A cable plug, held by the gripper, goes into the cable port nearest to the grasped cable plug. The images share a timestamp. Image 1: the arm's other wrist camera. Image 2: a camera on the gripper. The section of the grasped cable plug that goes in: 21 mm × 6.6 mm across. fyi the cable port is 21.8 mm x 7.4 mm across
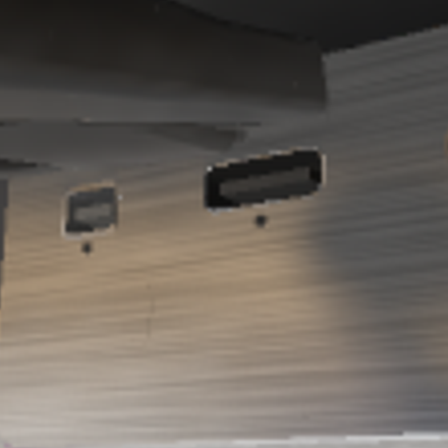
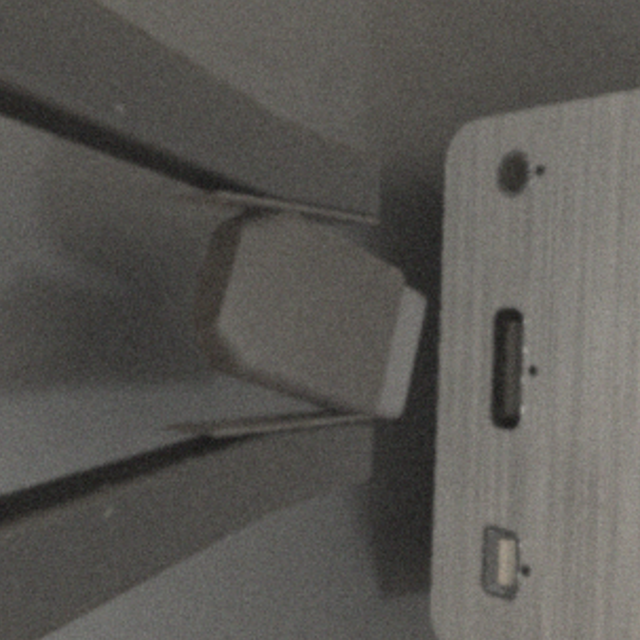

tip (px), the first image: (173, 133)
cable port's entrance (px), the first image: (261, 180)
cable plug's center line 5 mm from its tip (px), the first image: (159, 130)
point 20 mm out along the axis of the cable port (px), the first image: (182, 147)
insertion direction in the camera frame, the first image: [0.57, 0.27, 0.78]
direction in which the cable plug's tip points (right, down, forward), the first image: [0.31, 0.11, 0.94]
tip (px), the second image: (399, 355)
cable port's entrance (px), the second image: (507, 368)
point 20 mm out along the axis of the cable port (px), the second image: (424, 370)
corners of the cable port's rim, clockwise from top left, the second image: (494, 308), (524, 309), (519, 430), (490, 426)
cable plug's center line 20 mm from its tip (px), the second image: (321, 320)
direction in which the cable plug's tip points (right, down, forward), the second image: [0.56, 0.28, 0.78]
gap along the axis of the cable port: 25.4 mm
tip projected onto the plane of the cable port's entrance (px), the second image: (507, 355)
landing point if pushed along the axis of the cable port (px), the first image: (274, 177)

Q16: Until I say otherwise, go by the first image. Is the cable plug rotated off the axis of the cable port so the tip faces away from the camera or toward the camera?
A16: away

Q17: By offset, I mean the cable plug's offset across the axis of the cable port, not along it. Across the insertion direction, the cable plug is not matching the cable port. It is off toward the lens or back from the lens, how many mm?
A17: Toward the lens, 2.1 mm.

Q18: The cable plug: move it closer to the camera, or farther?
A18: Farther

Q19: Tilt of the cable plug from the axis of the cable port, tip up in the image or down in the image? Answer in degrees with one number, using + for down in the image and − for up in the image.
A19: -3

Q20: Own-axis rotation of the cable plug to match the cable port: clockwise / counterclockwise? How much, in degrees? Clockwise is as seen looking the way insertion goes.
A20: 1° clockwise

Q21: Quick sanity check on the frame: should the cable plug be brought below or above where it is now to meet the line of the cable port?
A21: Below
